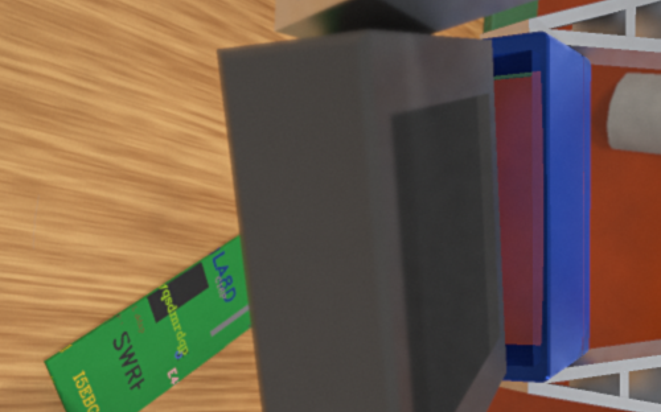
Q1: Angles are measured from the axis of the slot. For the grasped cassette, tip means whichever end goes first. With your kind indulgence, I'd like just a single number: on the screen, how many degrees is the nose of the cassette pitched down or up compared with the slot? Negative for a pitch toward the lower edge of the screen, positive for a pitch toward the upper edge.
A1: +9°
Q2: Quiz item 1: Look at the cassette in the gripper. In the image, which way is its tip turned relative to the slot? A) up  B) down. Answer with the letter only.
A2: A
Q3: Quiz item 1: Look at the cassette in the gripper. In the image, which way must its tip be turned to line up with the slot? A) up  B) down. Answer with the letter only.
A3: B
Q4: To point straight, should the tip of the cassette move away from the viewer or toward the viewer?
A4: toward
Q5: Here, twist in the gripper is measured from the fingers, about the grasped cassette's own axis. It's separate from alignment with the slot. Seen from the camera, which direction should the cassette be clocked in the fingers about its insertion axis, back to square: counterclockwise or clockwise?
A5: clockwise
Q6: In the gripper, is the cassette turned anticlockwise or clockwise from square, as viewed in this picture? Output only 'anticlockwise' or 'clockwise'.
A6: anticlockwise
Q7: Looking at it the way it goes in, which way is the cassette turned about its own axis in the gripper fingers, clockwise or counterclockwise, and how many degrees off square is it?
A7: 2° counterclockwise
